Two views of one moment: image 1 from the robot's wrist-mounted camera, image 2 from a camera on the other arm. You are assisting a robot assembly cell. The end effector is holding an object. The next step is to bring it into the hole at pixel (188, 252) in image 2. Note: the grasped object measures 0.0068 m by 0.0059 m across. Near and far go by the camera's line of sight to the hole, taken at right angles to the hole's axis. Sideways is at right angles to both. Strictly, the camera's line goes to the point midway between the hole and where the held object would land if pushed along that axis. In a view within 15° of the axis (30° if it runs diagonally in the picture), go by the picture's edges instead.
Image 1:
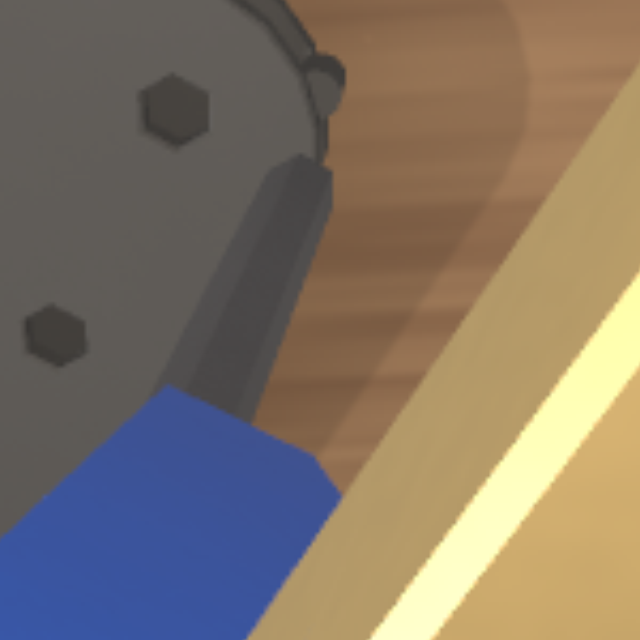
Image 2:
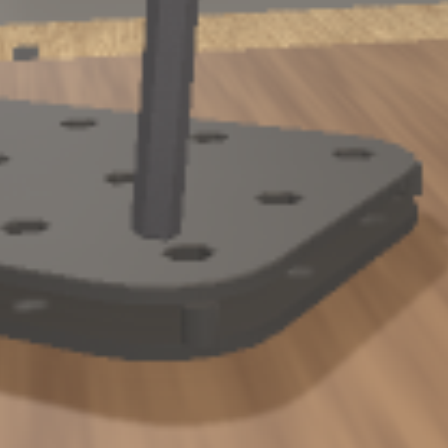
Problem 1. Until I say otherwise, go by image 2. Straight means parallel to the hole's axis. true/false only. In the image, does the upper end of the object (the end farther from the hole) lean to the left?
false

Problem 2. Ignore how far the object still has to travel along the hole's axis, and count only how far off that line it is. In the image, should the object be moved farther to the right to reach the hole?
Yes

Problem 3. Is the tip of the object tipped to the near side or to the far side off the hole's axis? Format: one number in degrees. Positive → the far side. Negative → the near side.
-1

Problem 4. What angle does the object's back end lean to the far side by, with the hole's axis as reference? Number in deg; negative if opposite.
1

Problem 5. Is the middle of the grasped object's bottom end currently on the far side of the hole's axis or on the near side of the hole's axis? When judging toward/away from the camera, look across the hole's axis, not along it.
near side
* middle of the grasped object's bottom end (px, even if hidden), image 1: [301, 187]
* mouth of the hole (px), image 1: [175, 113]
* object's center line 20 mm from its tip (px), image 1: [268, 260]
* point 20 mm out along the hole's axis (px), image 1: [131, 196]
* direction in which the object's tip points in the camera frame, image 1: [0.04, -0.41, 0.91]
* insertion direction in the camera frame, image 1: [0.02, -0.50, 0.86]
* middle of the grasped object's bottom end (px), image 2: [155, 234]
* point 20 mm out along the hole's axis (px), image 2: [184, 116]
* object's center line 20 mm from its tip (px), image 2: [166, 88]
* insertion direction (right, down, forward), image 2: [0.04, 0.97, 0.22]
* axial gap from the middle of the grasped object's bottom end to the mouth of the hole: 7.0 mm
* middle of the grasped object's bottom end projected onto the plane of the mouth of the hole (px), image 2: [157, 283]
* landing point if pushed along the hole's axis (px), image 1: [310, 158]

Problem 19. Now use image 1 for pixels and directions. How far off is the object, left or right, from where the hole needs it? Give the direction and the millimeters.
13.6 mm right

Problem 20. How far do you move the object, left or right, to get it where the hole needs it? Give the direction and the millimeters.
13.6 mm left
